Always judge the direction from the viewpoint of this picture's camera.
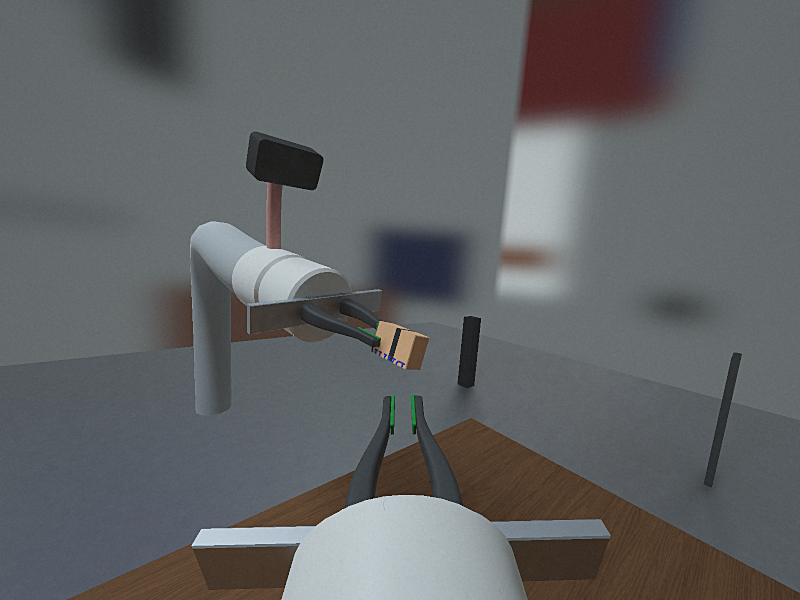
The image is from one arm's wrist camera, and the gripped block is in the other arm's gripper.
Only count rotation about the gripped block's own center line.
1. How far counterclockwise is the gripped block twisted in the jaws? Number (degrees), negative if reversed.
-16.8
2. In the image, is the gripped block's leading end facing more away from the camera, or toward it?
toward
